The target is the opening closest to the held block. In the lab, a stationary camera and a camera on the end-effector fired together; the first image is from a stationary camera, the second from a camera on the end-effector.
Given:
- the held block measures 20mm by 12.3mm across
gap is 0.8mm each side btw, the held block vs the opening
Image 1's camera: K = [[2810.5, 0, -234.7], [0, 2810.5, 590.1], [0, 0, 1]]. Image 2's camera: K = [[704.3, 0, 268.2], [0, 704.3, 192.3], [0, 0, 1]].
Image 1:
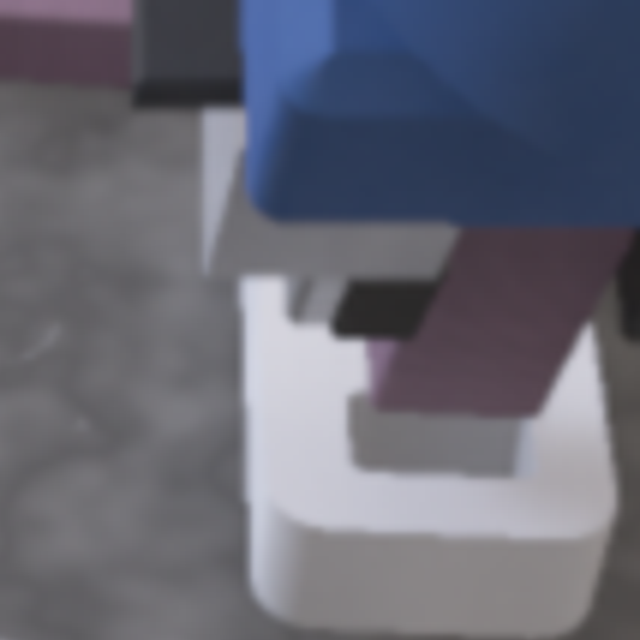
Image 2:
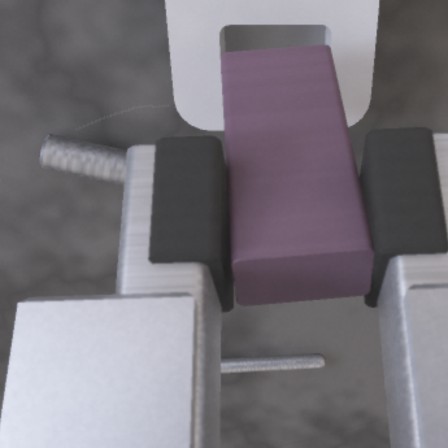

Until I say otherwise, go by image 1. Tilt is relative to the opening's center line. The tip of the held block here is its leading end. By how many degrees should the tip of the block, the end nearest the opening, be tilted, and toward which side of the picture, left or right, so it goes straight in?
7° to the right

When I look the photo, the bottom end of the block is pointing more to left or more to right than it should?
left

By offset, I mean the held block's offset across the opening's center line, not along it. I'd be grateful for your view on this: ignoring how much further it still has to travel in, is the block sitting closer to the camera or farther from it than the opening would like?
farther

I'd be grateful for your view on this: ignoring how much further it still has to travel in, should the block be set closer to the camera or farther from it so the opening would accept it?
closer

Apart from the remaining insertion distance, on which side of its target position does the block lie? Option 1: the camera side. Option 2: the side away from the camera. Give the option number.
2

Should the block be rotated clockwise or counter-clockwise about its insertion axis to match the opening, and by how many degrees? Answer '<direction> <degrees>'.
clockwise 2

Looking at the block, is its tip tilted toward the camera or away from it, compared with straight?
away

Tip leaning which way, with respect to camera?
Away from the camera.
